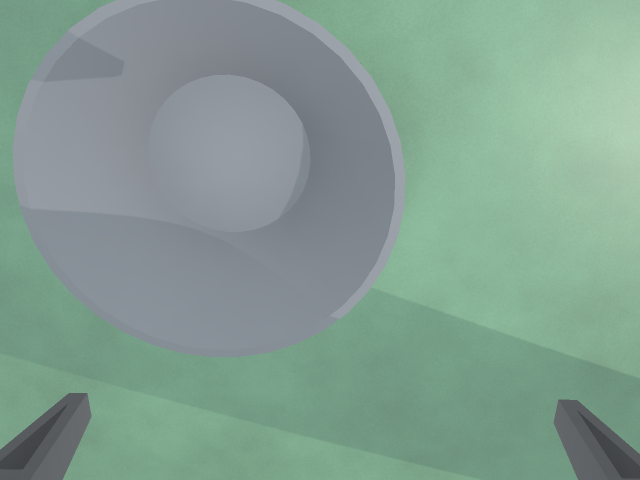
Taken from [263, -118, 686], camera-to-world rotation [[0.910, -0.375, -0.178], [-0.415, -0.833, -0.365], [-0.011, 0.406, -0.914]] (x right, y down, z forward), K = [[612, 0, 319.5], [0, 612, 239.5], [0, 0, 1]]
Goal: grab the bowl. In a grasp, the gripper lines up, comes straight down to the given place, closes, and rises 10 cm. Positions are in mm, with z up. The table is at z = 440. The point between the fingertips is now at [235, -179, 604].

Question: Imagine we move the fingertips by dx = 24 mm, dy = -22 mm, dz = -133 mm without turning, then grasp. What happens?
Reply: It swings in the fingers, since they grip too far from its center of mass.

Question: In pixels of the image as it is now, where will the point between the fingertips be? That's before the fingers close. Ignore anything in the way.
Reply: [407, 194]

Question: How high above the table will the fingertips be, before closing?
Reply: 30 mm
